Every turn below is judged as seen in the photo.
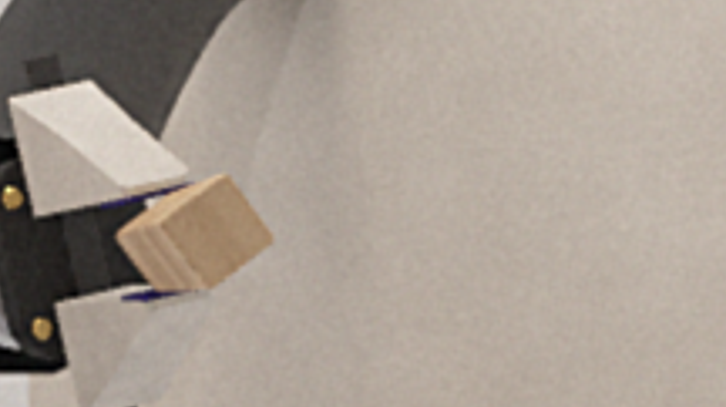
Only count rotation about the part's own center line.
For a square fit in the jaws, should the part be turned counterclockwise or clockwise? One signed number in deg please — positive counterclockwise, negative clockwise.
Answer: -24

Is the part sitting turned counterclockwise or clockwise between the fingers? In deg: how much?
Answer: 24° counterclockwise
